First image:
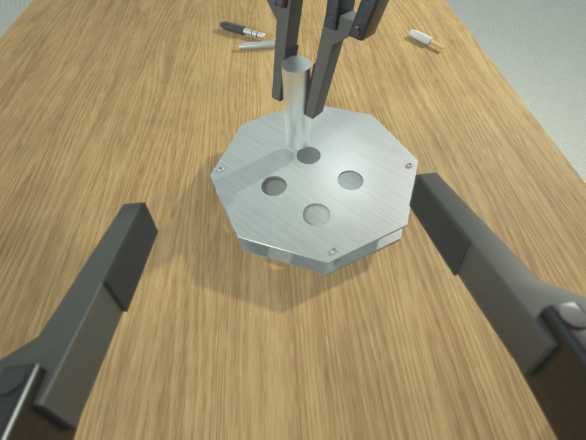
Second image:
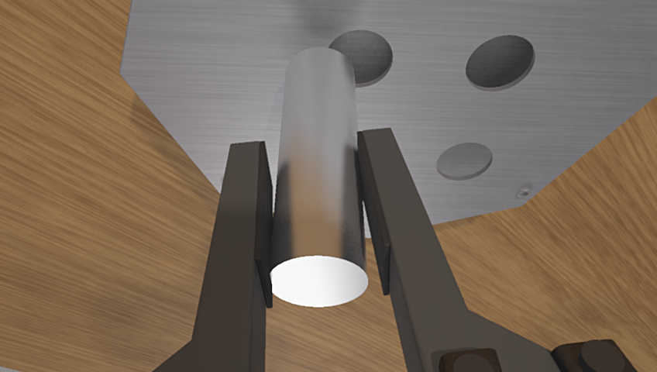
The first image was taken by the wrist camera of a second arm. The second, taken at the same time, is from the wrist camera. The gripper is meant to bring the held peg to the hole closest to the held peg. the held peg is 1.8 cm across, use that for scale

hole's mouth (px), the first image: (308, 155)
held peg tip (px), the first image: (298, 141)
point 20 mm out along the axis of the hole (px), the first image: (308, 134)
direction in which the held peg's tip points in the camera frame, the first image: [0.03, 0.55, 0.84]
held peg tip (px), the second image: (319, 77)
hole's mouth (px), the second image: (358, 60)
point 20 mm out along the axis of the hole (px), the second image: (362, 108)
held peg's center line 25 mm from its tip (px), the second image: (319, 144)
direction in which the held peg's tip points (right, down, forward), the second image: [-0.01, -0.76, 0.65]
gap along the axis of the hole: 8 mm
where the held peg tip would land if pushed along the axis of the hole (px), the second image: (320, 58)
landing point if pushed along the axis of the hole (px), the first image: (298, 149)

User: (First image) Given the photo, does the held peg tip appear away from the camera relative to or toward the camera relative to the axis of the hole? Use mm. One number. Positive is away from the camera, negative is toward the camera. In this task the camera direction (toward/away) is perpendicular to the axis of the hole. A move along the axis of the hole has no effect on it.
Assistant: 7

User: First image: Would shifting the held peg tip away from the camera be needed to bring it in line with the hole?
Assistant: no

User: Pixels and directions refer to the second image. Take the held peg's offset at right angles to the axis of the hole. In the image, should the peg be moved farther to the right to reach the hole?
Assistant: Yes

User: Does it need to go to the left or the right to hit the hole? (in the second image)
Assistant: right
